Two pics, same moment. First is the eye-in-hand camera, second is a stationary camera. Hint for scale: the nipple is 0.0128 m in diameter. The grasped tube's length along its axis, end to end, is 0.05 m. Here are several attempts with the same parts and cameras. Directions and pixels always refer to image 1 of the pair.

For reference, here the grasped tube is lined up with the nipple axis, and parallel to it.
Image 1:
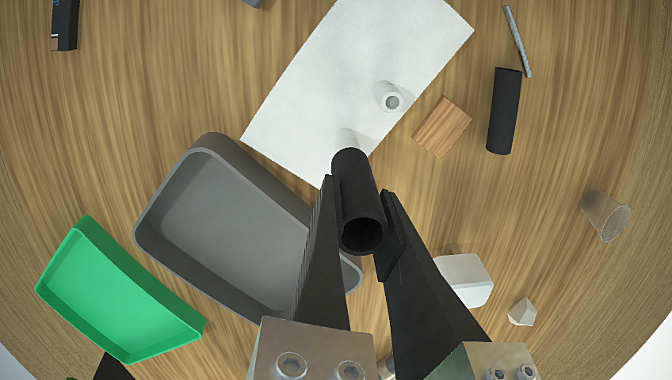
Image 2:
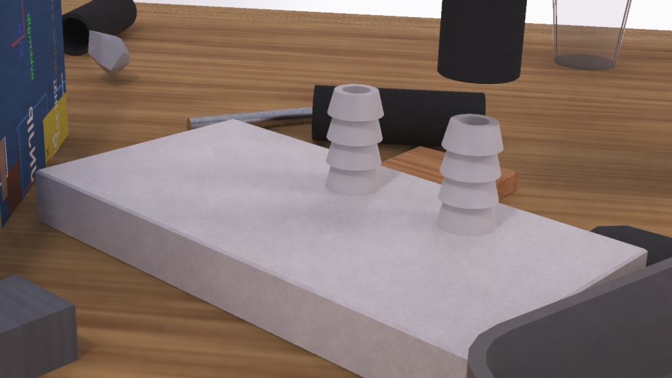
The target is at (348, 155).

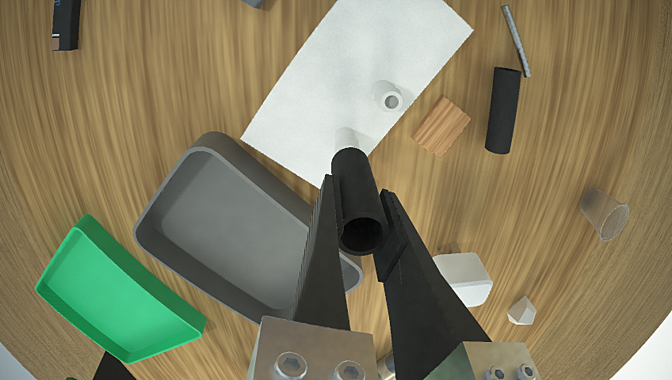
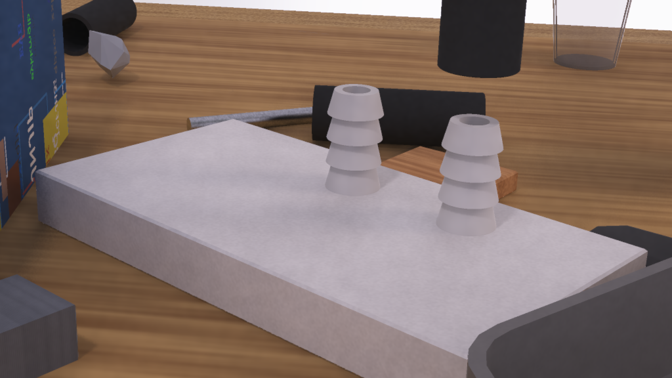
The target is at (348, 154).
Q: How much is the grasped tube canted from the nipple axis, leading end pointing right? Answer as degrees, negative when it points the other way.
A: 0
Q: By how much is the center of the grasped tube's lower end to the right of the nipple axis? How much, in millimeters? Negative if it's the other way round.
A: 0.0
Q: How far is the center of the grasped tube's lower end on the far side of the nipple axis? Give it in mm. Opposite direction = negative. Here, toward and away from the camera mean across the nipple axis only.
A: -0.1
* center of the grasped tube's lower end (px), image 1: (350, 164)
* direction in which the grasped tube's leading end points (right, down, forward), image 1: [-0.03, -0.49, 0.87]
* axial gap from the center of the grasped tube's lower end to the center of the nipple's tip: 11.1 mm

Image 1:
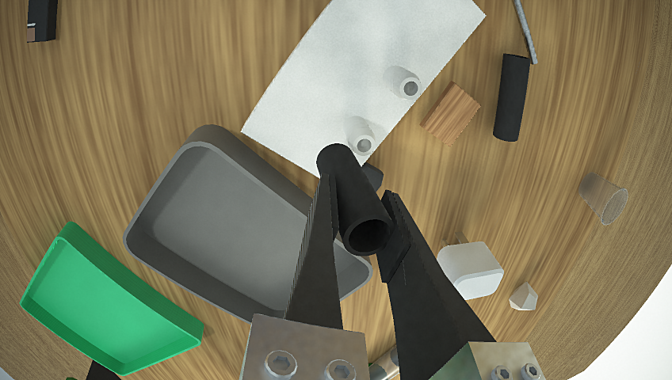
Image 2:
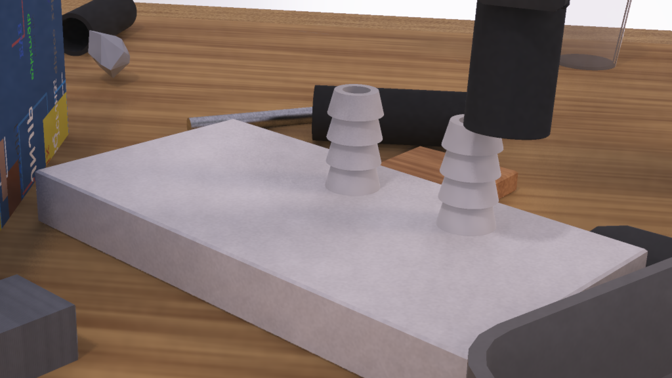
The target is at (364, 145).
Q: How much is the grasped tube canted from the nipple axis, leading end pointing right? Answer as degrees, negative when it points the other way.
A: -5
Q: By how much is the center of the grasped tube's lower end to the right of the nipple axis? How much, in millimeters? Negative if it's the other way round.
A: -14.1
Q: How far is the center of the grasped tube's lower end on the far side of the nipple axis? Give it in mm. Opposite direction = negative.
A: 0.8
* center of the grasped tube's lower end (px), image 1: (335, 160)
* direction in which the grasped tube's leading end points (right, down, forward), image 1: [-0.21, -0.53, 0.82]
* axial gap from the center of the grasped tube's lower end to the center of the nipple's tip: 2.3 mm

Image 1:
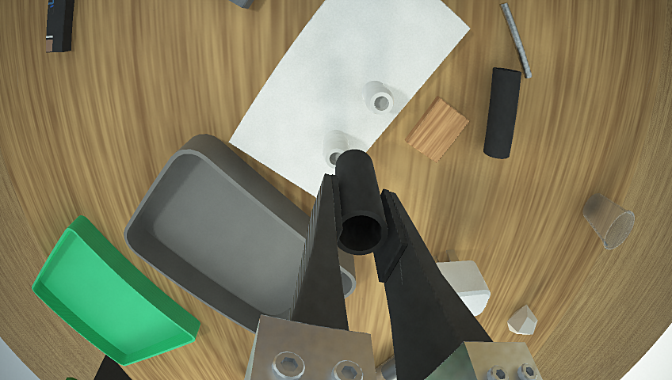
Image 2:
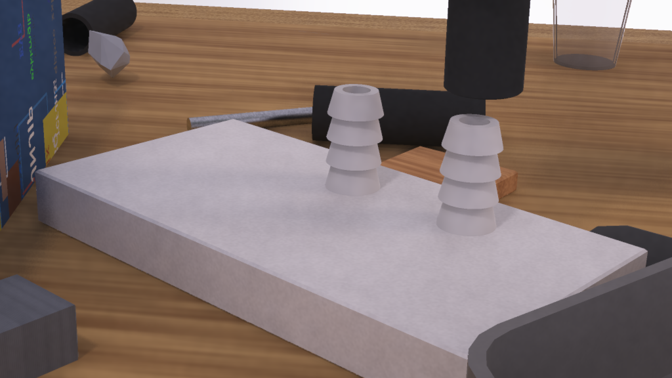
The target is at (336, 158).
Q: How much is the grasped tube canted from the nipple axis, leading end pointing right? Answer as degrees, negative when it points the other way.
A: 2
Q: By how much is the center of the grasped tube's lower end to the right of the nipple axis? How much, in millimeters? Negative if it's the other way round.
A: 7.5
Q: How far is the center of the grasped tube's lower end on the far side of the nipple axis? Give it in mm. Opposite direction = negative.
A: 2.5
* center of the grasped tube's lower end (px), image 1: (354, 166)
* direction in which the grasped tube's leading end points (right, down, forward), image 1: [0.01, -0.47, 0.88]
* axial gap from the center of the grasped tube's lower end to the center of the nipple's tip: 4.9 mm

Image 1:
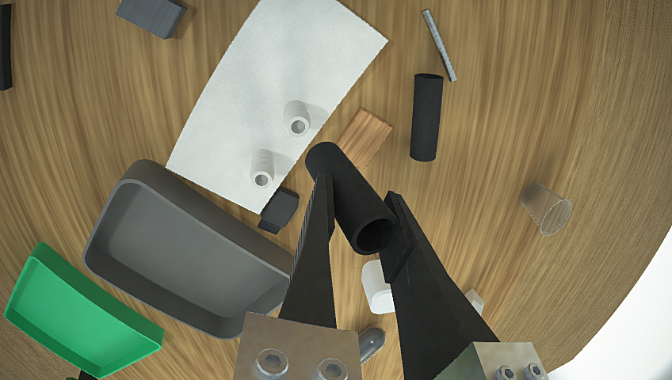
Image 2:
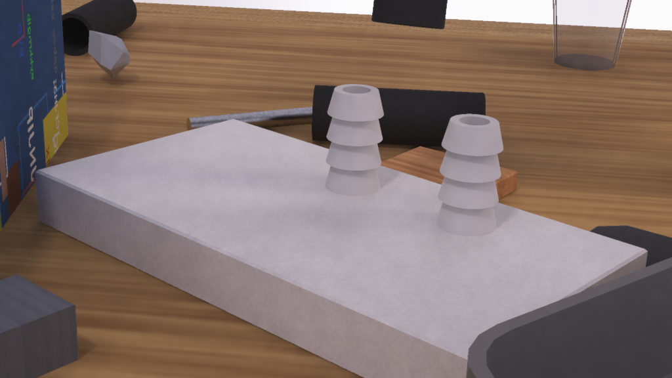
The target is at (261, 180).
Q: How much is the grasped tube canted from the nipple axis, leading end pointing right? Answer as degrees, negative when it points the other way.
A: -11
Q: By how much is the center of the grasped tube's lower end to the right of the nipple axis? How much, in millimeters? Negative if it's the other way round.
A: 29.1
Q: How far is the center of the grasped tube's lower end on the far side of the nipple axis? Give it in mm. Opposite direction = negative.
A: -14.8
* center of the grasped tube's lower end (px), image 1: (323, 158)
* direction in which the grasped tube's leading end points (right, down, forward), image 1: [-0.35, -0.54, 0.76]
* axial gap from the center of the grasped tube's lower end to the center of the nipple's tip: 13.2 mm
